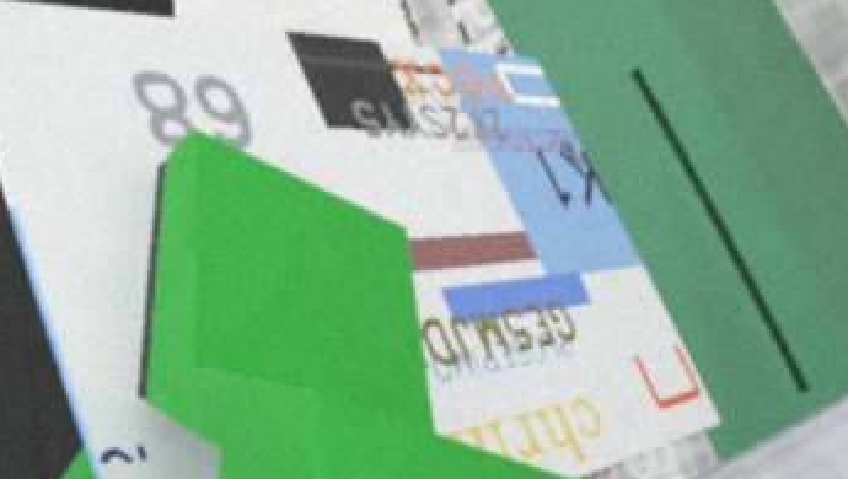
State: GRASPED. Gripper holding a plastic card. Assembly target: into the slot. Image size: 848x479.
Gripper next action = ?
It's lined up and straight, so guide it straight in.
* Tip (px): [624, 234]
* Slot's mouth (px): [718, 225]
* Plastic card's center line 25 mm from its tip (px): [509, 244]
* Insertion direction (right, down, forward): [0.72, 0.05, 0.69]
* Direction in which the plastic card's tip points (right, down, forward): [0.72, 0.05, 0.69]
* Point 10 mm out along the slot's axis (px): [686, 228]
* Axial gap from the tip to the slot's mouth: 0.0270 m
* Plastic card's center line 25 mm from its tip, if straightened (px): [509, 244]
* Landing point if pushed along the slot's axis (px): [718, 225]
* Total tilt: 0°
